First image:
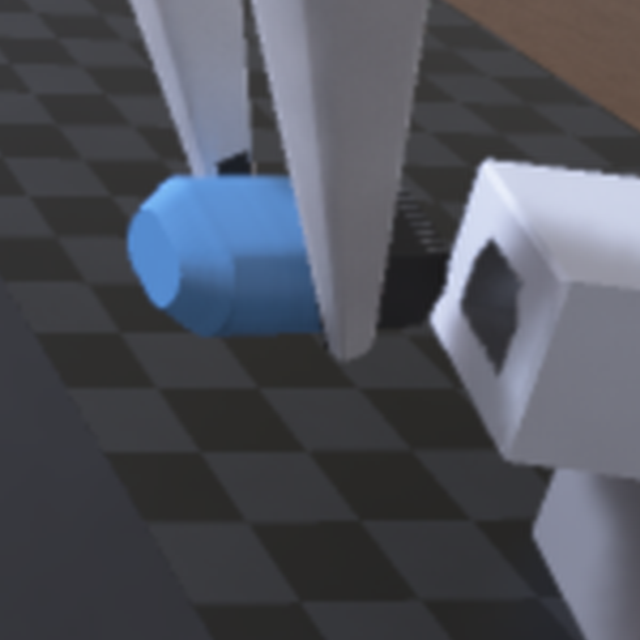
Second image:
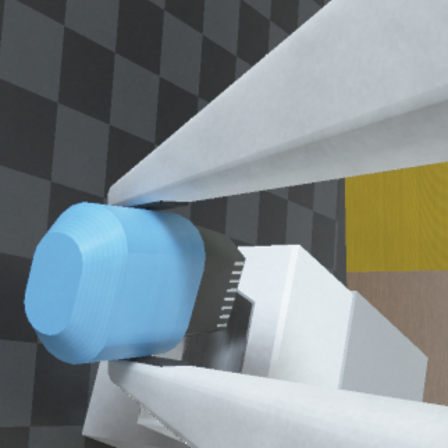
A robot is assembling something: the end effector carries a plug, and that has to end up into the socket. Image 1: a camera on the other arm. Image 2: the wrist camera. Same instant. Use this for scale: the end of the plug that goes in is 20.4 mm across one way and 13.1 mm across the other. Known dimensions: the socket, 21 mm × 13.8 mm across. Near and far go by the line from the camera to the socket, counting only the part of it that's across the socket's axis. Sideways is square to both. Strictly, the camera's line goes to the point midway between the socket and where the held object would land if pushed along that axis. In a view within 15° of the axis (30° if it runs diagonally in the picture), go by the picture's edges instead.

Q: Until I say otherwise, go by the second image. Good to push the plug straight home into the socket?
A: Not yet. Tilt the plug's back end 18° up in the image and 12° away from the camera, pivoting on its tip. Twist it 18° counterclockwise, as seen from its back end. Shift the plug 7.8 mm down in the image. Then slide it straight in.
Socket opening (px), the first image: (492, 299)
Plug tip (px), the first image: (409, 249)
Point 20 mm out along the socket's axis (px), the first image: (356, 282)
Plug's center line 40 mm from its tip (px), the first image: (180, 256)
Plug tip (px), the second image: (208, 283)
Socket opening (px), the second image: (216, 336)
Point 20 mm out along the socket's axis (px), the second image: (162, 301)
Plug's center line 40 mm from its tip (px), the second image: (72, 283)
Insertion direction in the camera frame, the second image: [0.62, 0.37, 0.69]
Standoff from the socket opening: 11.3 mm
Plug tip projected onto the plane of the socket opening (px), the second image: (237, 304)
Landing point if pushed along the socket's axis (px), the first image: (484, 258)
